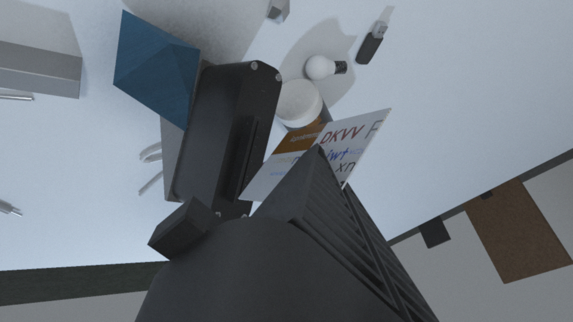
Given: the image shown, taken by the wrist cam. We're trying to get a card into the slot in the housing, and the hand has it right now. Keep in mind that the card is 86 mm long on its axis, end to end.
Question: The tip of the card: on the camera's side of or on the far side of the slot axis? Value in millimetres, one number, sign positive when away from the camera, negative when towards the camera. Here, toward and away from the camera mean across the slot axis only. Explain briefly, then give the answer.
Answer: Tip at (264, 164), slot at (248, 160)
Gap along the axis ≈ 19.4 mm
Pushed straight in, it lands at (246, 159)
Its miss has a component of 1.6 px towards the camera
Scale that way ≈ 1.24 px/mm
Offset = 1.6 / 1.24 = 1.3 mm
Answer: -1.3

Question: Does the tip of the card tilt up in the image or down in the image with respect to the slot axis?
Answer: Down

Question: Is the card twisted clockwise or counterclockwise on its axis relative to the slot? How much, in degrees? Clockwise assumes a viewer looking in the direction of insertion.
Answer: Clockwise, 30°

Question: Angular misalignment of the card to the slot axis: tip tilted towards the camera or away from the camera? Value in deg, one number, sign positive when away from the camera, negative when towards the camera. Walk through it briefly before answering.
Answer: Tip at (264, 164)
50 mm back along its center line: (311, 159)
If it were straight, that would be at (323, 179)
The difference has a component of 14.4 px towards the camera
At about 1.37 px/mm, that's 14.4 / 1.37 = 10.5 mm
Its back end leans asin(10.5 / 50) = 12° that way, so its tip points away from the camera
Answer: 12

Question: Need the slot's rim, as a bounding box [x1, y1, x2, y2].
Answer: [237, 122, 258, 199]

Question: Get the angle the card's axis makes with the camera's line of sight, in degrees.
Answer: 27°

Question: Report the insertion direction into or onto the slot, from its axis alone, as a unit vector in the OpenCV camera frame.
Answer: [-0.65, -0.15, 0.75]

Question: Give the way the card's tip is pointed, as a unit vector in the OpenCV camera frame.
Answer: [-0.51, 0.05, 0.86]
